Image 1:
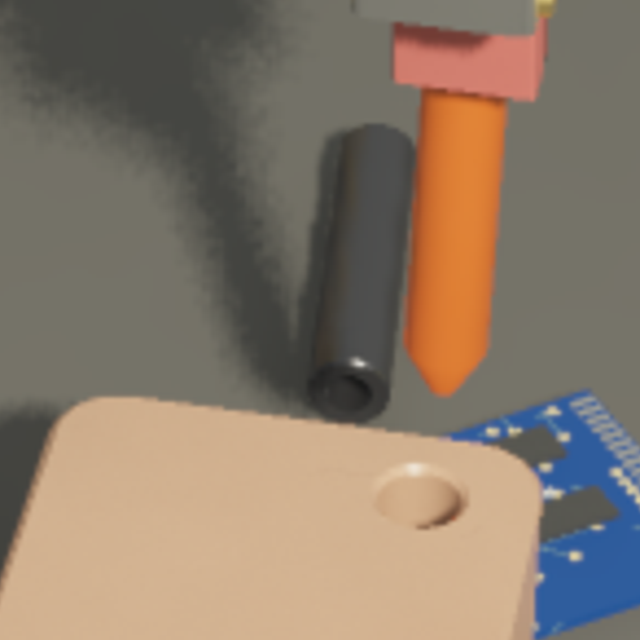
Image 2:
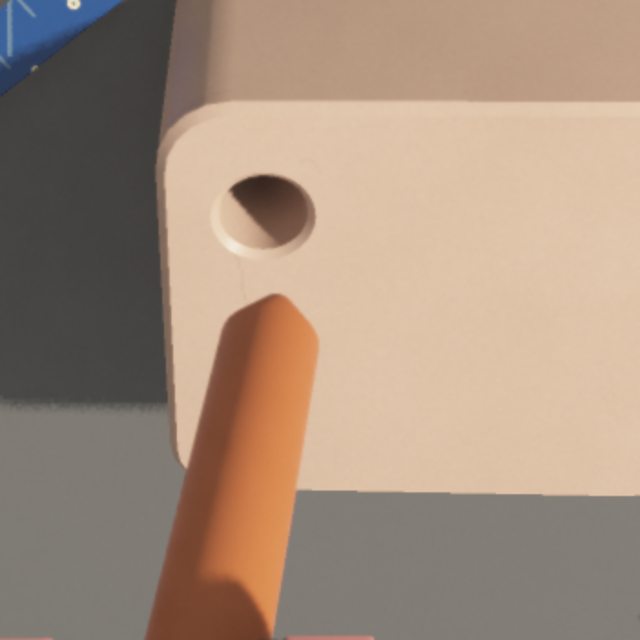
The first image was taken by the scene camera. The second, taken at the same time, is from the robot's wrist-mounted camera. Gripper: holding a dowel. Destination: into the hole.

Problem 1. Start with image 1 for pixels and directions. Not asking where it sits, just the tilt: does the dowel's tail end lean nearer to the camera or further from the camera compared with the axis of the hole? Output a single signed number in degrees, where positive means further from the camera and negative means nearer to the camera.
7
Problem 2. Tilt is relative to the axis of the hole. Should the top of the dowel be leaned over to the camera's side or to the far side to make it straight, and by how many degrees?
To the camera's side, 7 degrees.
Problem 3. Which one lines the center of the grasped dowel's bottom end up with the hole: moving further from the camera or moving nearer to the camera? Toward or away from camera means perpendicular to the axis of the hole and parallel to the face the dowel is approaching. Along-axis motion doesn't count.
further
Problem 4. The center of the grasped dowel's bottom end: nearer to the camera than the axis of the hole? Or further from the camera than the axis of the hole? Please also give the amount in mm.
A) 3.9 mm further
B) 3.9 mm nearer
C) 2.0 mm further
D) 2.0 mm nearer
D
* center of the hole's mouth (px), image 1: [420, 495]
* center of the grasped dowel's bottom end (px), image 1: [442, 387]
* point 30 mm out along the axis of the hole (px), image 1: [428, 309]
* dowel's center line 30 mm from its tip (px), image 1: [458, 177]
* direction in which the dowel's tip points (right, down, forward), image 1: [0.01, 0.86, 0.51]
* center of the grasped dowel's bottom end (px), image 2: [277, 305]
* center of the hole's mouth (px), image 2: [263, 217]
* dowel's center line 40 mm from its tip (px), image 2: [216, 597]
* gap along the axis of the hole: 19.3 mm
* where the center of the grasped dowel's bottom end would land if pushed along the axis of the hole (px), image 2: [277, 200]
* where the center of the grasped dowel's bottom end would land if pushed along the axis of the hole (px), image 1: [436, 507]
